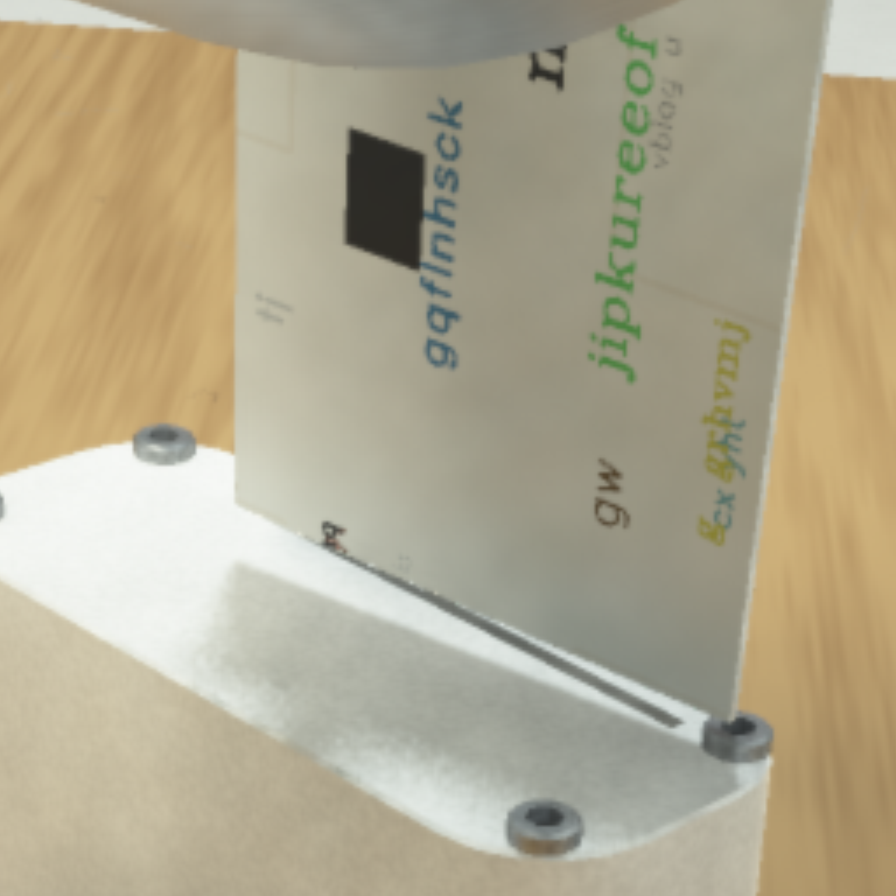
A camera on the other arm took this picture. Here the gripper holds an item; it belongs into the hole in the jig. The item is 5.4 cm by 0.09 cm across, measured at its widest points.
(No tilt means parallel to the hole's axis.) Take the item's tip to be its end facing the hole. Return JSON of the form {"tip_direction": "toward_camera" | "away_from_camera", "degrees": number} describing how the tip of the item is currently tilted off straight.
{"tip_direction": "away_from_camera", "degrees": 2}
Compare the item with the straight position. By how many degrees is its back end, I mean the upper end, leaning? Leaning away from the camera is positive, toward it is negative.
-2°
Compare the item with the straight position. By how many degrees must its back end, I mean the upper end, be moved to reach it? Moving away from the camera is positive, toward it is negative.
+2°
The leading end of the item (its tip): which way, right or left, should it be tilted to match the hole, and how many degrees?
Right, 2°
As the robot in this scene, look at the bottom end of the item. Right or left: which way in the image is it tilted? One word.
left
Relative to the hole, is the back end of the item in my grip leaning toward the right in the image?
Yes
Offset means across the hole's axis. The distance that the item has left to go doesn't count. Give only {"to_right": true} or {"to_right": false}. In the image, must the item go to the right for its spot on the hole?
{"to_right": false}
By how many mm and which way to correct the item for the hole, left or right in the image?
1.7 mm left
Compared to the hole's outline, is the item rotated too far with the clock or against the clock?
against
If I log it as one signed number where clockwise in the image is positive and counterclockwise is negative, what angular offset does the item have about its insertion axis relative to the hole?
-8°
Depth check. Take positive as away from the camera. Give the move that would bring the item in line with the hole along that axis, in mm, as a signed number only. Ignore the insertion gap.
+7.8
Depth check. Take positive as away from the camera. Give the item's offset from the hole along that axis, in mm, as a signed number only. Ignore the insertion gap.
-7.8
